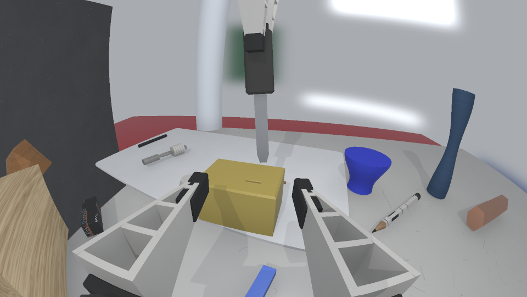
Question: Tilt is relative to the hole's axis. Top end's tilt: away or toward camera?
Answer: away

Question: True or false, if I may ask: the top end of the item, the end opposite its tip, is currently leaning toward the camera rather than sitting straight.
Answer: False

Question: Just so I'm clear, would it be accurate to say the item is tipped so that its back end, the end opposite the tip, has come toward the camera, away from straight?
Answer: No

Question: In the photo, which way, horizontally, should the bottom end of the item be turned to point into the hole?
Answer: Left

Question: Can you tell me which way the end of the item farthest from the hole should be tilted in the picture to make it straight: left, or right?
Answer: Right

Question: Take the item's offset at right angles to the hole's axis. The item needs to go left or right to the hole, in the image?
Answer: Left

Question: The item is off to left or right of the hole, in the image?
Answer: Right

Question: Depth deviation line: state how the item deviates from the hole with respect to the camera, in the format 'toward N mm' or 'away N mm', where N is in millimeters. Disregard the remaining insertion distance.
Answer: away 30.9 mm

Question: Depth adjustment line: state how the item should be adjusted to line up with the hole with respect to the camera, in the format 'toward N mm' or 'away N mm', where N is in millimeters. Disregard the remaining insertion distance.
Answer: toward 30.9 mm
